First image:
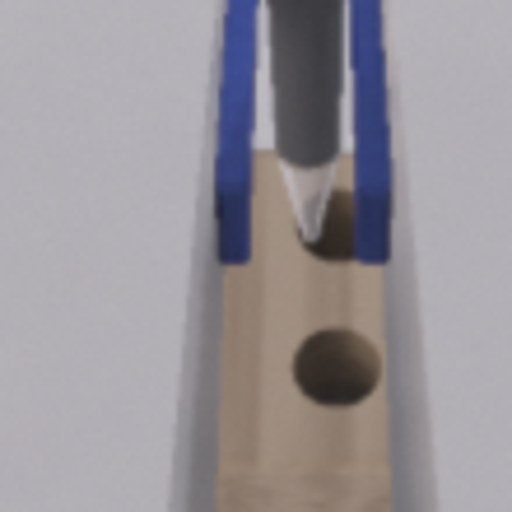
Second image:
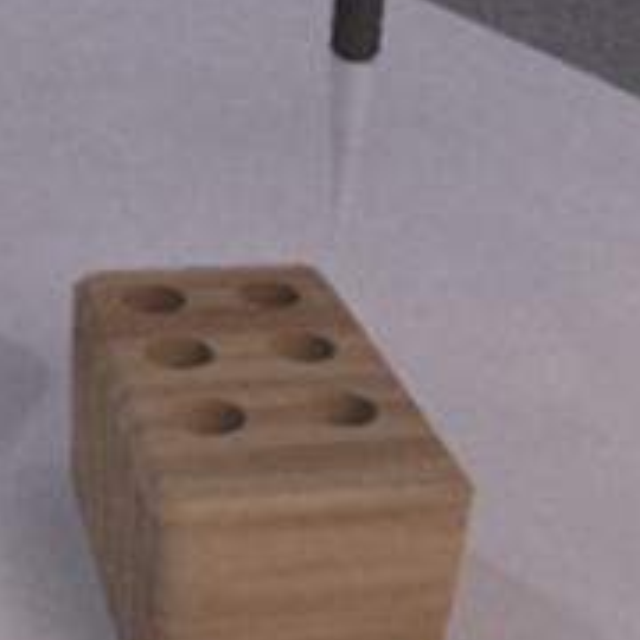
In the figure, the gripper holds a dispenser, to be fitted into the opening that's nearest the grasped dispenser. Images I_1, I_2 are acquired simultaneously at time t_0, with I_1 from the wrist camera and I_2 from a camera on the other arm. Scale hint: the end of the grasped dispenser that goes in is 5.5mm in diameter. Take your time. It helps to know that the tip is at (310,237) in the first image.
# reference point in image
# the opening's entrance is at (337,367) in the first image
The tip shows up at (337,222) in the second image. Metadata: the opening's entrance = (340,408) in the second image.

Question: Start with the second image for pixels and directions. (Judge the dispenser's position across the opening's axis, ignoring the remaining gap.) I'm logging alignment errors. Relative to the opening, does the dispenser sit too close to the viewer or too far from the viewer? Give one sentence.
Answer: It sits too close to the viewer.
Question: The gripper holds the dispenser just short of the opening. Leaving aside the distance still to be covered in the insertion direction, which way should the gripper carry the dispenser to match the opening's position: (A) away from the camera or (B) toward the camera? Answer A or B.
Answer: A
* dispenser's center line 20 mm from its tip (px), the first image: (308,144)
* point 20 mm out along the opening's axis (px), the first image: (339,303)
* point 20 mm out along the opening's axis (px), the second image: (357,265)
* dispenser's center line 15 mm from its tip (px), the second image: (349,100)
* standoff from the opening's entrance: 27 mm
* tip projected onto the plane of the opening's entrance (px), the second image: (315,421)
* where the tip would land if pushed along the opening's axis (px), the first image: (311,331)
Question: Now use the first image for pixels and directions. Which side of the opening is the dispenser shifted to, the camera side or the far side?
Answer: The far side, 4 mm.
